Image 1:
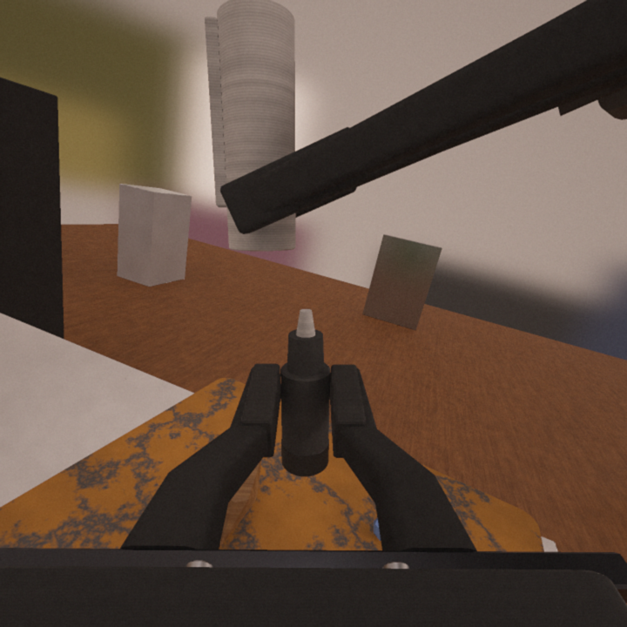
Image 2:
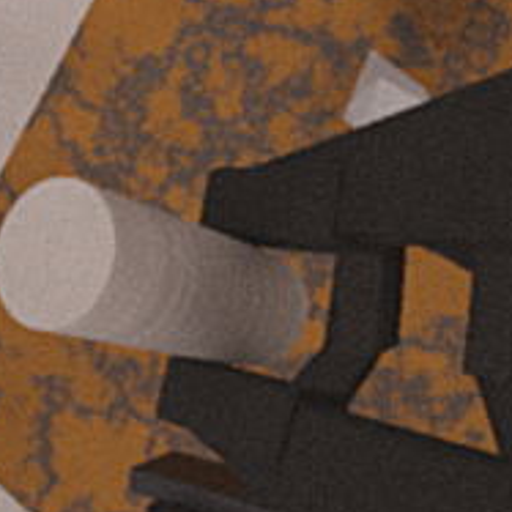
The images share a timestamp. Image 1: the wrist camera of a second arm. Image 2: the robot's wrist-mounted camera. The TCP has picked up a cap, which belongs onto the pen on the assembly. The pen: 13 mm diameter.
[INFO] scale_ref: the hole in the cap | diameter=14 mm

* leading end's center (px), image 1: (262, 248)
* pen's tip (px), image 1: (305, 310)
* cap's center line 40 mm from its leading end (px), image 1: (257, 60)
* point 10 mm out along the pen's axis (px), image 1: (306, 280)
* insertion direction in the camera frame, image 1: [-0.01, 0.96, 0.29]
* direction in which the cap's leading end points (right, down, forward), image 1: [-0.01, 0.97, 0.26]
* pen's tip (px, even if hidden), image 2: (399, 174)
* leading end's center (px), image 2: (257, 310)
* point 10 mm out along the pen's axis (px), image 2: (377, 161)
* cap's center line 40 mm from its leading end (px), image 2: (93, 264)
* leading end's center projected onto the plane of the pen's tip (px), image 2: (320, 323)
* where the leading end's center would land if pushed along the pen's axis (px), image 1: (265, 336)
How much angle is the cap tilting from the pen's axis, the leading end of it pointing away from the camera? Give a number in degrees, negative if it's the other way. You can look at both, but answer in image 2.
-1
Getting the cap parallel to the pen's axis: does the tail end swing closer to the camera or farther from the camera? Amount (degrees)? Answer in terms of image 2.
closer, 1°
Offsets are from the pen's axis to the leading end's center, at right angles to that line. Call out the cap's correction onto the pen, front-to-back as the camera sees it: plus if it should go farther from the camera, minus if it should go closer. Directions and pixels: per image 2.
-4.0 mm
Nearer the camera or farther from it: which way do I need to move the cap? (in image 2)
Nearer the camera.
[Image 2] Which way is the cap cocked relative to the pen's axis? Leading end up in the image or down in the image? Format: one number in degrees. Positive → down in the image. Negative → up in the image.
2
